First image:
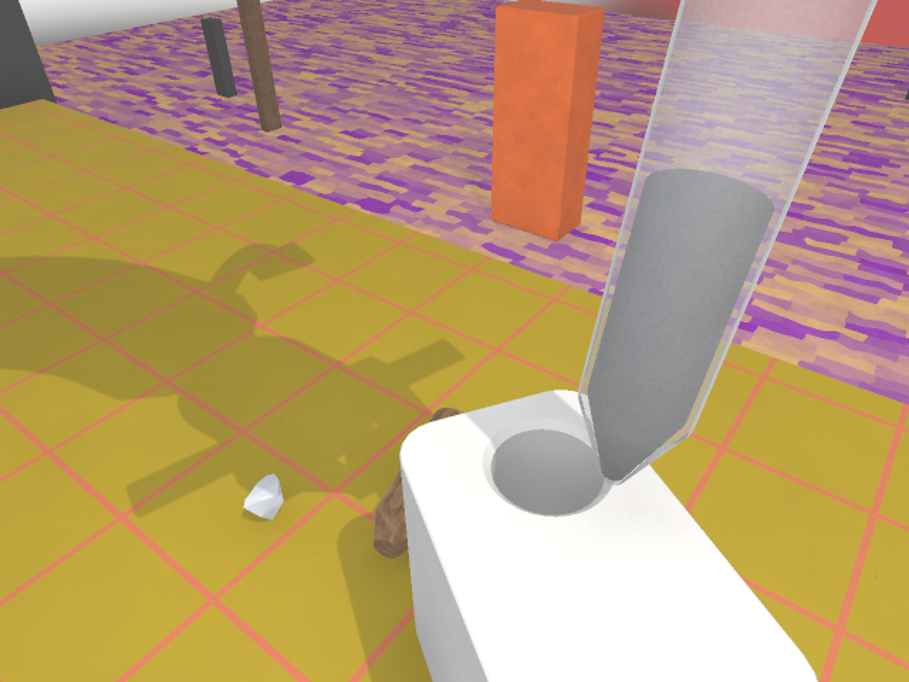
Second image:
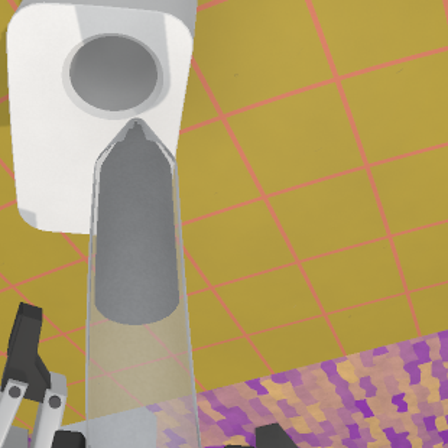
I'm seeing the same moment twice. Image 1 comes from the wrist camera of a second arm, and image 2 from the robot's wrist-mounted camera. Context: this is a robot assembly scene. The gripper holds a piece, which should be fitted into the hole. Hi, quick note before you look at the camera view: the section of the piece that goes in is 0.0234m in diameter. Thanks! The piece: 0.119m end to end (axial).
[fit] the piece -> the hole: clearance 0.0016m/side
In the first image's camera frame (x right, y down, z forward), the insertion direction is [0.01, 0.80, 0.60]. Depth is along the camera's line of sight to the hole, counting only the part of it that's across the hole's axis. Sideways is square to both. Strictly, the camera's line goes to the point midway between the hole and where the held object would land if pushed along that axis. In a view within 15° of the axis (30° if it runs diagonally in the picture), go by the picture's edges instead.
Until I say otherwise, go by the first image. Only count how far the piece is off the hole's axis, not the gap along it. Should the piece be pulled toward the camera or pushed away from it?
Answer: pushed
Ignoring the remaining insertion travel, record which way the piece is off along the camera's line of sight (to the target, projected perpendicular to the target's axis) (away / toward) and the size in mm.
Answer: Toward, 5.1 mm
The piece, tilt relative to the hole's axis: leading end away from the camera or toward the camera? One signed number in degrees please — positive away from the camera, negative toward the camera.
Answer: -1
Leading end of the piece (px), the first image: (612, 474)
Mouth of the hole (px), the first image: (547, 463)
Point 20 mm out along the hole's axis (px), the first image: (554, 399)
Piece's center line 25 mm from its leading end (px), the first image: (641, 388)
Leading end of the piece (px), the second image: (136, 125)
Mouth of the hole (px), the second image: (112, 78)
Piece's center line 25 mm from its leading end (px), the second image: (135, 180)
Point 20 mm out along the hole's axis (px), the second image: (102, 115)
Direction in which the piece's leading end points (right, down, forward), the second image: [-0.16, -0.84, 0.51]
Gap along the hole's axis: 0.0057 m
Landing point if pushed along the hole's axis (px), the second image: (138, 114)
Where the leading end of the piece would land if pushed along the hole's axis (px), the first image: (608, 491)
